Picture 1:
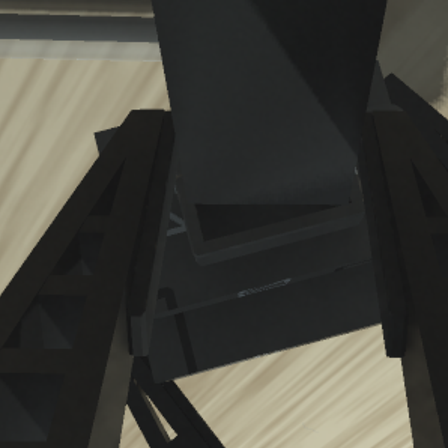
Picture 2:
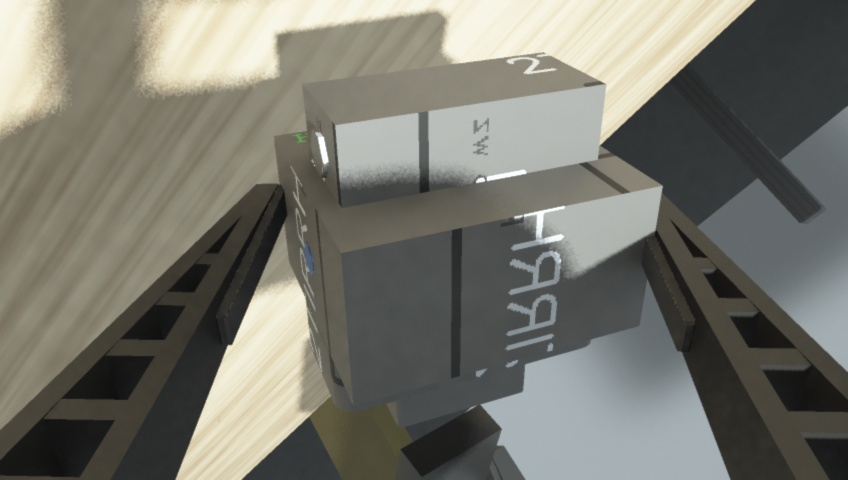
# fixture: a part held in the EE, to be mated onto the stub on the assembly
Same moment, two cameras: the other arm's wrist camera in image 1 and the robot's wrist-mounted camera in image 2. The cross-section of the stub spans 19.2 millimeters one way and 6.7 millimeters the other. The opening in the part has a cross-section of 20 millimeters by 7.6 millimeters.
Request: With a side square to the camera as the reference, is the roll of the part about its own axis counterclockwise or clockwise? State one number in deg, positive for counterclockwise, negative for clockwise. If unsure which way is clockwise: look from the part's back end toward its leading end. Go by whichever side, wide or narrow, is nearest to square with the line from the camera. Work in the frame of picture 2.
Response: 24
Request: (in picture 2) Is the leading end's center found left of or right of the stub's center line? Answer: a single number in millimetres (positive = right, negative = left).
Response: -2.3
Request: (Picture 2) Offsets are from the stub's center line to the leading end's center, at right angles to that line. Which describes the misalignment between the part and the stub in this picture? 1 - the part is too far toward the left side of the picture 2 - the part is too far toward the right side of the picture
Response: 1
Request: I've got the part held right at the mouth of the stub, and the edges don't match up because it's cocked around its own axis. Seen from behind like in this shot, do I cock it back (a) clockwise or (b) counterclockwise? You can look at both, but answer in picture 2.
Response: b
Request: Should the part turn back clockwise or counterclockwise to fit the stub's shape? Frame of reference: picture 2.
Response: counterclockwise
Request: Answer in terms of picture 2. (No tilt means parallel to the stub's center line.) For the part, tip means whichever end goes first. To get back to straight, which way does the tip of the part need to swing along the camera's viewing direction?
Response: Away from the camera
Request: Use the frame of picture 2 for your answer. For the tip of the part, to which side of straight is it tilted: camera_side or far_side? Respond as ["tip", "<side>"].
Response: ["tip", "camera_side"]
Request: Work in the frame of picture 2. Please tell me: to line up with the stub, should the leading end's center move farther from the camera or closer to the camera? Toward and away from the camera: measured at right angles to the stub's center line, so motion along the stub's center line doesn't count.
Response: closer
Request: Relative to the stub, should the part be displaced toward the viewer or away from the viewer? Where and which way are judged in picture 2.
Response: Toward the viewer
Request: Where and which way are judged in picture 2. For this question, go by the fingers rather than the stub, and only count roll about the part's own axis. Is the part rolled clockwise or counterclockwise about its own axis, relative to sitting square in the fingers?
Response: counterclockwise
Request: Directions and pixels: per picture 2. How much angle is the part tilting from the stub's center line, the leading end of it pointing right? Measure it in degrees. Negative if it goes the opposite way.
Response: 9
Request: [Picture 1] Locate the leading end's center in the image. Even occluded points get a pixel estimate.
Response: [270, 194]
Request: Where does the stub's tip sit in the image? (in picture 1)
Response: [268, 178]
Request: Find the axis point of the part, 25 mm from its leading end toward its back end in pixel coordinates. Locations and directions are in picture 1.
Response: [269, 220]
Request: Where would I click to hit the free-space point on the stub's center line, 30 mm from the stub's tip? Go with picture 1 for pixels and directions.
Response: [267, 258]
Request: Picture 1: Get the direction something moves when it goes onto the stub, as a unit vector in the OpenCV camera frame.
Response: [0.00, -0.39, -0.92]
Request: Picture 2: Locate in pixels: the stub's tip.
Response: [452, 438]
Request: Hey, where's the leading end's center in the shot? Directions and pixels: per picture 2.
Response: [450, 390]
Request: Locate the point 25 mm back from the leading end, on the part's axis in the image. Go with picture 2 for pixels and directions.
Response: [451, 271]
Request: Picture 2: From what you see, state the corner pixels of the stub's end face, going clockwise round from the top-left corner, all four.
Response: [400, 449], [479, 404], [502, 428], [421, 477]
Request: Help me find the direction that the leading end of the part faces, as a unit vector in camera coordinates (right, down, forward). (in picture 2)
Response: [0.01, 0.86, 0.50]
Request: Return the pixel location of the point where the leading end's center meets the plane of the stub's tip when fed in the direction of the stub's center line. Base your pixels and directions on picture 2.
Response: [441, 428]
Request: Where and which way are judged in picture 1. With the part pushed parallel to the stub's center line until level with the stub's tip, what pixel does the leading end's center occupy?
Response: [271, 157]
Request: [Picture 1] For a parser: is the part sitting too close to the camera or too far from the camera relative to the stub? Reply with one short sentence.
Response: It is too far from the camera.
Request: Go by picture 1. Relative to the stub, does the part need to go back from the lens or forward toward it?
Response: Forward toward the lens, 2.7 mm.
